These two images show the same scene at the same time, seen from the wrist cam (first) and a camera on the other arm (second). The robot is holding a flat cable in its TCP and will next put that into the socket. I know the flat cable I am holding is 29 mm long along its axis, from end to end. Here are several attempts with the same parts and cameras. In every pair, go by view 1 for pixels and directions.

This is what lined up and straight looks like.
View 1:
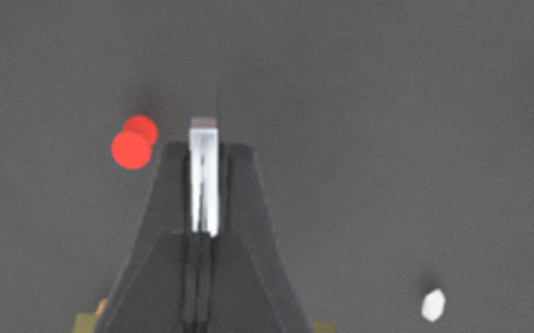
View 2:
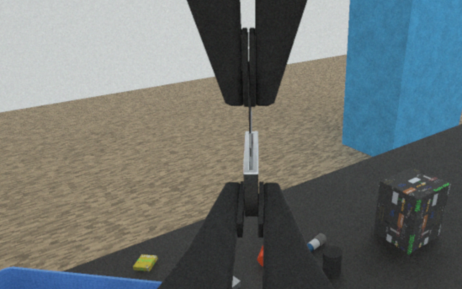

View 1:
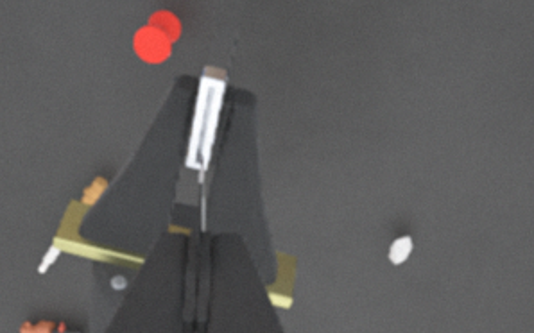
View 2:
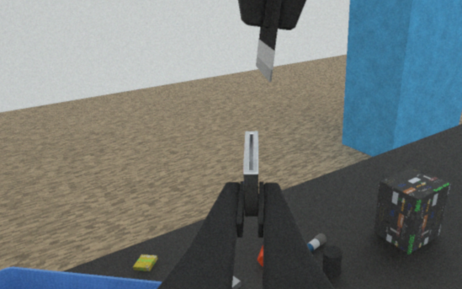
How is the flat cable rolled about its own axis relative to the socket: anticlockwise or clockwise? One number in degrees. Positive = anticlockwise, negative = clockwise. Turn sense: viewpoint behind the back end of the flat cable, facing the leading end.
10
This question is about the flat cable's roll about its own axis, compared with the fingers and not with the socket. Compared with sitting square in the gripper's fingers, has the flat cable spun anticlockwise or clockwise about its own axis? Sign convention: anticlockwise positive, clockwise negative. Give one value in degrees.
0
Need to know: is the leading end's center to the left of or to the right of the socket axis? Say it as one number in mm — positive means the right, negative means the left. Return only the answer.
4.6
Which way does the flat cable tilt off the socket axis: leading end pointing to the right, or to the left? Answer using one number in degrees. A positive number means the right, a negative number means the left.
-6
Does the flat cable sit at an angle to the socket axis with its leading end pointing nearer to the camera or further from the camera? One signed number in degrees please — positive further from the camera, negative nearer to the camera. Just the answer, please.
10
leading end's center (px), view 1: (203, 202)

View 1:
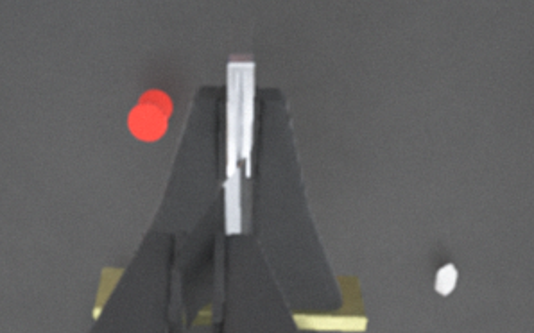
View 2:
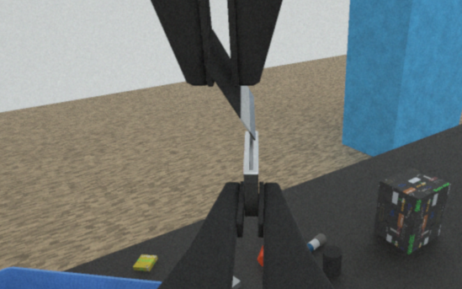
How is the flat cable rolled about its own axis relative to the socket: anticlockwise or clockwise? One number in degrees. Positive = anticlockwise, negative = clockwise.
0
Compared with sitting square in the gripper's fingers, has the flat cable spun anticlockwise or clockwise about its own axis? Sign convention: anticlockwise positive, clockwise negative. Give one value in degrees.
2
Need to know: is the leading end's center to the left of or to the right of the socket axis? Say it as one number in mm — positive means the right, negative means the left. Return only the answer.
1.3
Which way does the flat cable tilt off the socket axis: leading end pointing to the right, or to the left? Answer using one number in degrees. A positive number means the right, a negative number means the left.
27
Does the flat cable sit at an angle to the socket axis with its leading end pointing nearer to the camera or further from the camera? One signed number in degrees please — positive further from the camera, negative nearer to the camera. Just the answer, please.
-7
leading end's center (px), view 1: (246, 200)
